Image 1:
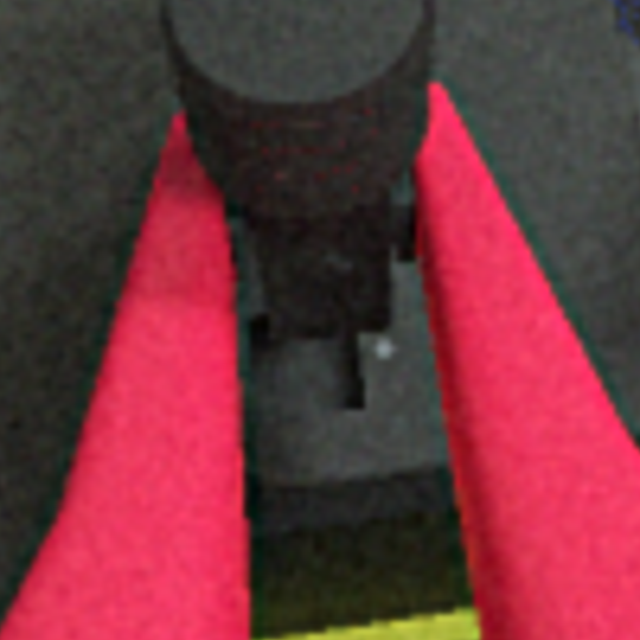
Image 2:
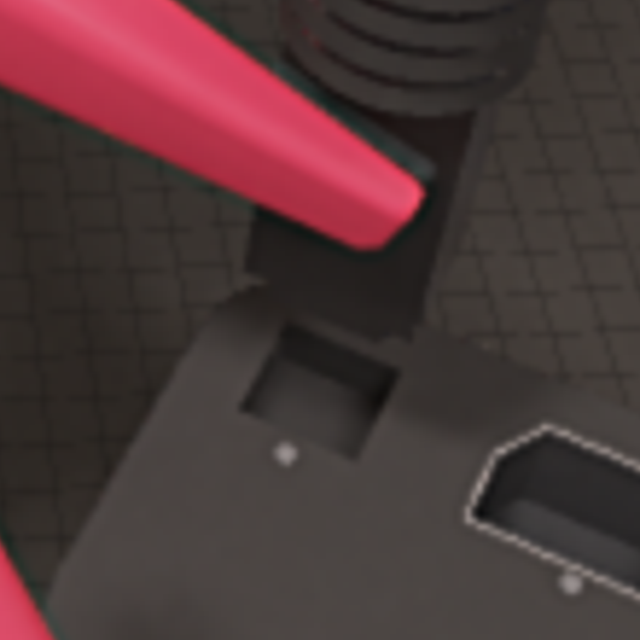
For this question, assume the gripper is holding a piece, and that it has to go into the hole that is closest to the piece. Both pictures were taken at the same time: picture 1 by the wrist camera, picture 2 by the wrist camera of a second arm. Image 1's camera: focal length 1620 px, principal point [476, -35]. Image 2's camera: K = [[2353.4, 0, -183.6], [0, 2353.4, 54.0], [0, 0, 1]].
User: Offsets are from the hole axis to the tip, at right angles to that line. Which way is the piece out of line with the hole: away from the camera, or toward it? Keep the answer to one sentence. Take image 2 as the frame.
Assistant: It is out of line toward the camera.
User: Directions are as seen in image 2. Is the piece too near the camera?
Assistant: Yes
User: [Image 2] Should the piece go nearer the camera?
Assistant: No
